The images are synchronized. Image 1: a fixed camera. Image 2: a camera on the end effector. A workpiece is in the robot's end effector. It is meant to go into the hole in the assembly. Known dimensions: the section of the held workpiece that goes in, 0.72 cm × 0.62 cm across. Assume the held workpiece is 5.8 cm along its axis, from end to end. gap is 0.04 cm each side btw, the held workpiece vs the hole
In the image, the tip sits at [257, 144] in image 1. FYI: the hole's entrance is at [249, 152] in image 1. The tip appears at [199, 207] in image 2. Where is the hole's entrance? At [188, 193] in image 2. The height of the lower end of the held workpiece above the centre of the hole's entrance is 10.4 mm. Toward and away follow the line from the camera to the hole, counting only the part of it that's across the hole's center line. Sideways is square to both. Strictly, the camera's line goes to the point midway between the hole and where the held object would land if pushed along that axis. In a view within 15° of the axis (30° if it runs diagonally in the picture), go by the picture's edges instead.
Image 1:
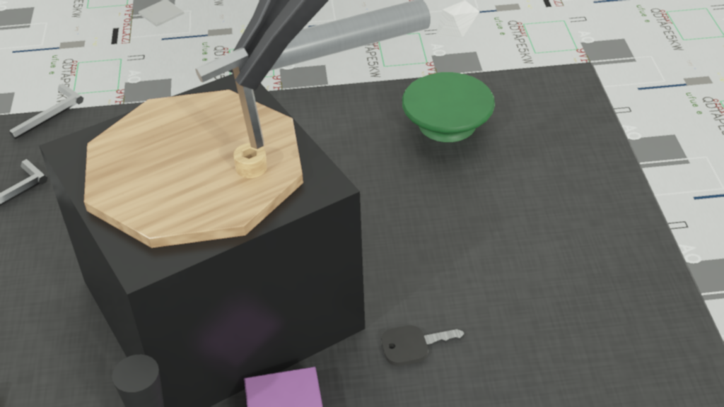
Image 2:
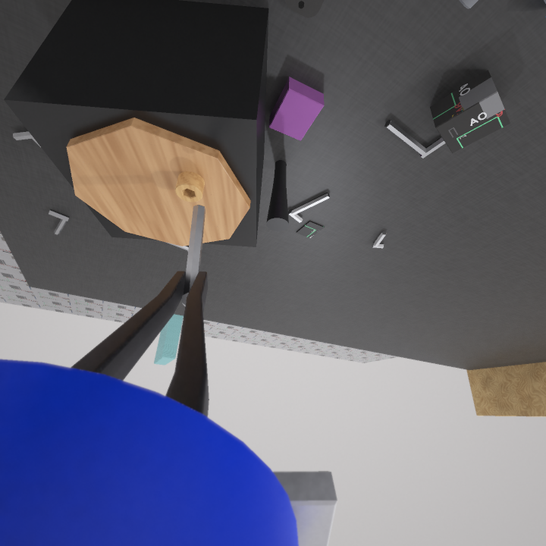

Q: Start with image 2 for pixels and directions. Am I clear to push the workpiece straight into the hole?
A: No. Tilt the workpiece's rear end 4 deg to the left and 4 deg nearer to the camera, pivoting on its tip. Shift the workpiece 7.4 mm to the left and 3.8 mm further from the camera. Then slide it straight in.
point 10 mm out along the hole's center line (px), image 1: [247, 137]
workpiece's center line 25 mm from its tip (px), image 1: [249, 106]
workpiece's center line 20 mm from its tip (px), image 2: [196, 239]
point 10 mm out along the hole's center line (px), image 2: [185, 207]
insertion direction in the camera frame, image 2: [0.05, -0.90, 0.44]
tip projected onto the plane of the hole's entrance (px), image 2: [202, 193]
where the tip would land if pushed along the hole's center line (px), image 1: [259, 161]

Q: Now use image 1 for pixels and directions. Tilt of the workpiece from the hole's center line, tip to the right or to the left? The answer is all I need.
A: right

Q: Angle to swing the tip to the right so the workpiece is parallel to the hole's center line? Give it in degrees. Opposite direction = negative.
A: -4
